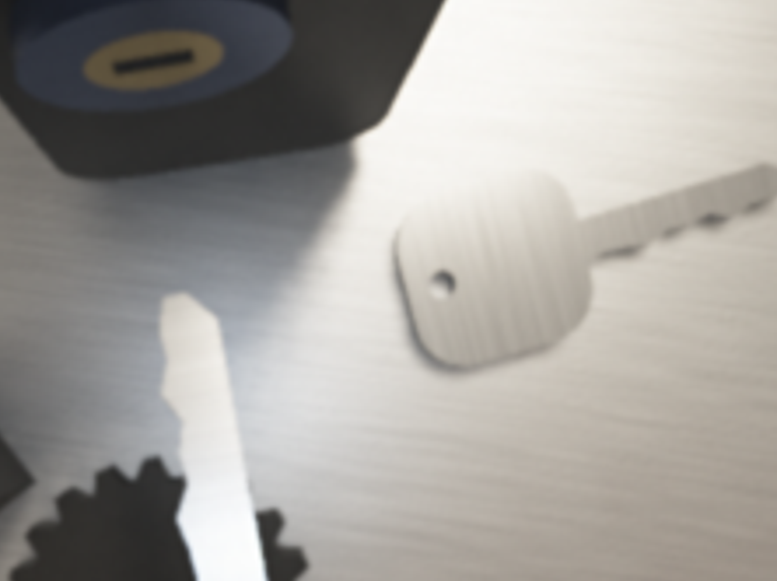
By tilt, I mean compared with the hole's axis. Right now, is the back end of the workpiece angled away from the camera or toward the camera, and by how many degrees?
Toward the camera, 10 degrees

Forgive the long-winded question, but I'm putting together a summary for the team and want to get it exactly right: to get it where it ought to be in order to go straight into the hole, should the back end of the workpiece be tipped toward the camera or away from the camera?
Away

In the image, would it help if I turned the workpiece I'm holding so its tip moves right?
Yes
